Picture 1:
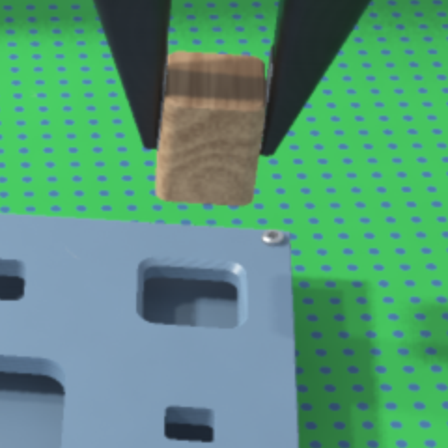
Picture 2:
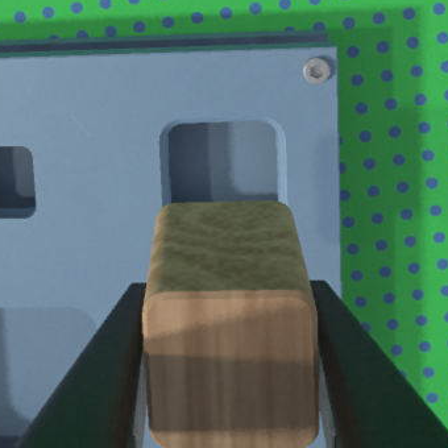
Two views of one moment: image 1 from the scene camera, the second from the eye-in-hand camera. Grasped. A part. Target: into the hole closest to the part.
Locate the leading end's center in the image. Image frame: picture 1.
(204, 177)
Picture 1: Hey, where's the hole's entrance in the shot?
(191, 291)
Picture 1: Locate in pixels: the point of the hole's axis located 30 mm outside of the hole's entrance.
(201, 209)
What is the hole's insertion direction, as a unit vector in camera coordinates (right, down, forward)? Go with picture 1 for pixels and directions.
[0.01, 0.76, 0.65]
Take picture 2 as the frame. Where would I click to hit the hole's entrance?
(223, 177)
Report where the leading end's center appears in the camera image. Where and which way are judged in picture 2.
(226, 264)
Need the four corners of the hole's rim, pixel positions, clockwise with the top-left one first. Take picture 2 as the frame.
(165, 126), (277, 123), (280, 229), (171, 231)
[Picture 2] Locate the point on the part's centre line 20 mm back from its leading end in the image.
(229, 324)
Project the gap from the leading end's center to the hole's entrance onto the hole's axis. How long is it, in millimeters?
41.6 mm
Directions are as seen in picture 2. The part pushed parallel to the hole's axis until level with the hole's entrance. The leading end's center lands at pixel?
(222, 179)
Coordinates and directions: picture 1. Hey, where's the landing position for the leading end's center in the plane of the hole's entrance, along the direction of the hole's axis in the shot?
(191, 292)
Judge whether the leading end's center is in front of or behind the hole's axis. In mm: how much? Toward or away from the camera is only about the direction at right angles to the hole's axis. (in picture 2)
0.4 mm behind
